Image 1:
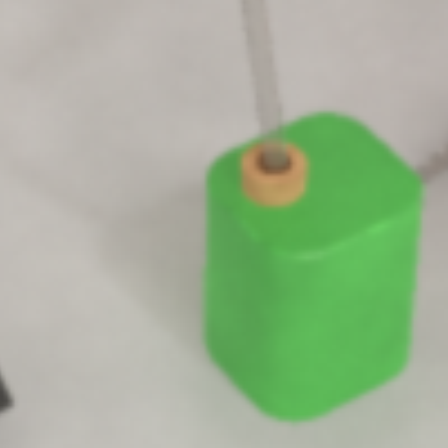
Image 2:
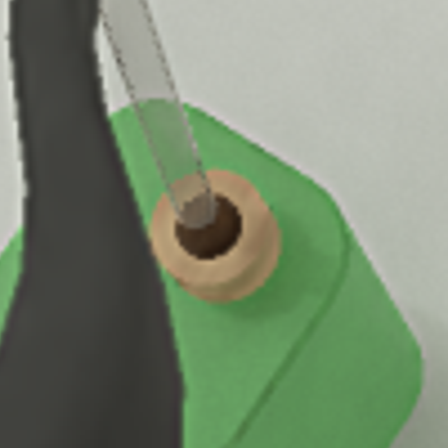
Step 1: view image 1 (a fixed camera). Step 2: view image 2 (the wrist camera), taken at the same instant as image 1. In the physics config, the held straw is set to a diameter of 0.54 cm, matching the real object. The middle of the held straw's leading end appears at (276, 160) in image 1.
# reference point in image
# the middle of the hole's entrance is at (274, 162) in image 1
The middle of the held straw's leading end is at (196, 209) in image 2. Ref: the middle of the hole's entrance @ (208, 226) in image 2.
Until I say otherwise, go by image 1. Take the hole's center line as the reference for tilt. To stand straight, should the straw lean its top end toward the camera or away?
away
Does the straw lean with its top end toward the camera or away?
toward
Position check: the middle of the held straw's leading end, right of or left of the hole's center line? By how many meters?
Right, 0.0005 m
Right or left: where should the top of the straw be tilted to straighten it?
right
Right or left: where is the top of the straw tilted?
left
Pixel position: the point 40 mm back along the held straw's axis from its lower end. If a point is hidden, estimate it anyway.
(258, 39)
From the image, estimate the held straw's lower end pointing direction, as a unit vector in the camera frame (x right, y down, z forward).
[0.09, 0.68, 0.73]
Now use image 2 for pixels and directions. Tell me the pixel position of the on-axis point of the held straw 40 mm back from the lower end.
(129, 28)
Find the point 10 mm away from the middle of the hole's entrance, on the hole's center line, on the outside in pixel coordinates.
(186, 197)
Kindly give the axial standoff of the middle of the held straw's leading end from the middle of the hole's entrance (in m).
0.0022 m
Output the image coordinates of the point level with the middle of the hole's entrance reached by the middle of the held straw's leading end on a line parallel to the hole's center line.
(201, 215)
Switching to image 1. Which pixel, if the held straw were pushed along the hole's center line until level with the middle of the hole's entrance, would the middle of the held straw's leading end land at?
(275, 167)
